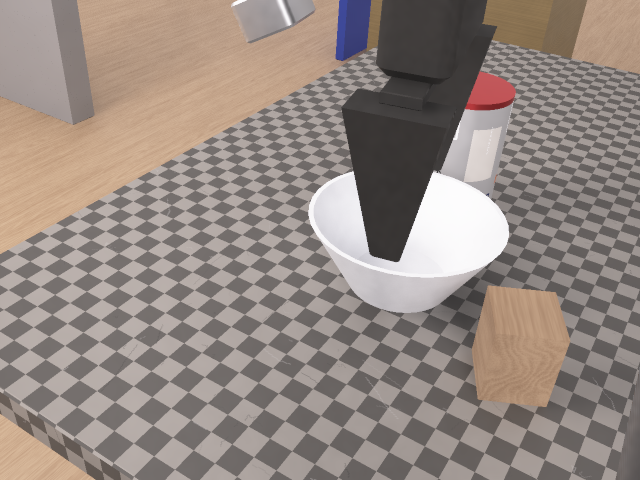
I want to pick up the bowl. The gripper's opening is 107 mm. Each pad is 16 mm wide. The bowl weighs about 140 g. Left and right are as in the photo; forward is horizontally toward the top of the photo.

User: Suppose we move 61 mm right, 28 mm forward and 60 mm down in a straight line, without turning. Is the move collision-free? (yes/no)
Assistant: no
